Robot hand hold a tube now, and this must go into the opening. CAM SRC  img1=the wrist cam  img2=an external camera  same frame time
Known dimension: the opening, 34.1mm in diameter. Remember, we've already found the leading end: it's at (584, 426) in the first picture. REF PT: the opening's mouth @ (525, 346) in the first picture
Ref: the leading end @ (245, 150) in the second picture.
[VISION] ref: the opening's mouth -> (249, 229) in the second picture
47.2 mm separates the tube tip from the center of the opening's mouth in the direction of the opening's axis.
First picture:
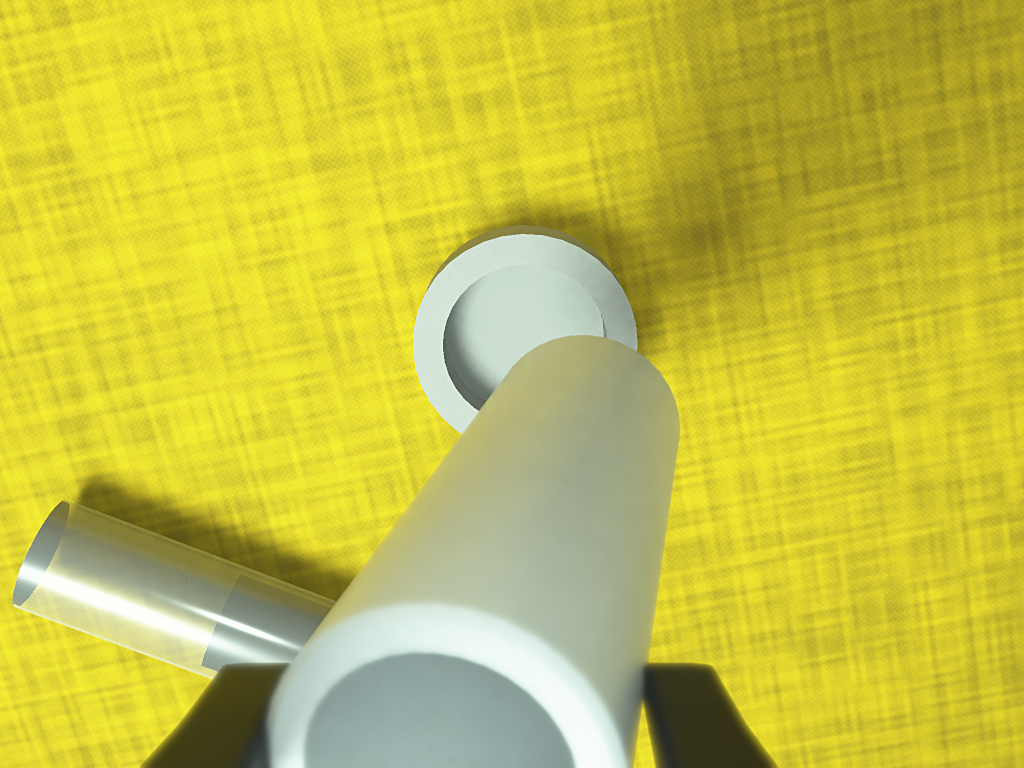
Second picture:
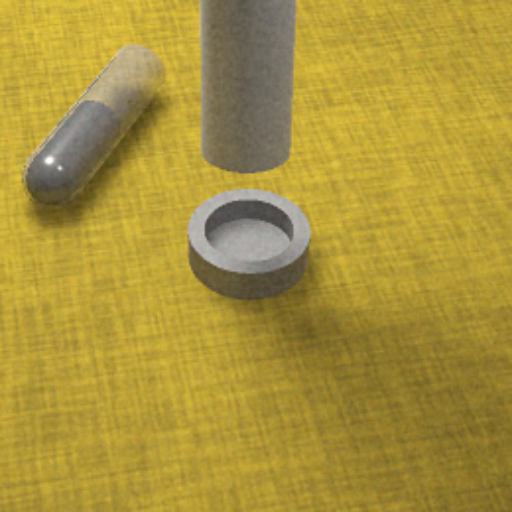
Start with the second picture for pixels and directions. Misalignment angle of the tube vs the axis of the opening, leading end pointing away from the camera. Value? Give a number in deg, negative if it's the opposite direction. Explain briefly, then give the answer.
If it were straight, the tube would be seen about 50° from end-on
It's seen about 61° from end-on
Its rear end leans 61 - 50 = 11° away from the camera, so its leading end points towards the camera
Answer: -11

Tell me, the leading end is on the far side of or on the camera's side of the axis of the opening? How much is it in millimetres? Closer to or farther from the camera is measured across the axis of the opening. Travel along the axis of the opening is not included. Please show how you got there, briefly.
The second picture: leading end at (245, 150), opening at (249, 229)
The first picture: leading end at (584, 426), opening at (525, 346)
Let g be the gap along the axis, d the offset away from the second picture's camera, and s the offset to the right in the second picture
s ≈ -2.1 mm
In the second picture it looks 27.6 mm out along the axis: 0.72 g + 0.69 d = 27.6
In the first picture it looks 9.3 mm across the axis (right is positive): -1.0 d + 0.09 s = 9.3
Solving: g = 47.4 mm, d = -9.5 mm
Answer: Camera's side, 9.5 mm
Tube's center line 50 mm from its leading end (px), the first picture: (534, 549)
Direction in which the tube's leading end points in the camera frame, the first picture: [0.19, -0.27, 0.95]
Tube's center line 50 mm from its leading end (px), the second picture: (248, 17)
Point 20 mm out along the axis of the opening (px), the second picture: (250, 190)
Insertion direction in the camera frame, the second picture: [0.02, 0.76, 0.65]
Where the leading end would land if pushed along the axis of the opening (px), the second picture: (242, 246)
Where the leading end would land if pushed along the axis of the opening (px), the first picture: (570, 357)

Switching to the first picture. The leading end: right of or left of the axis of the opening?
Right

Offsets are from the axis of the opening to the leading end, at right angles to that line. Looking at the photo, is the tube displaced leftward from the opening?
No
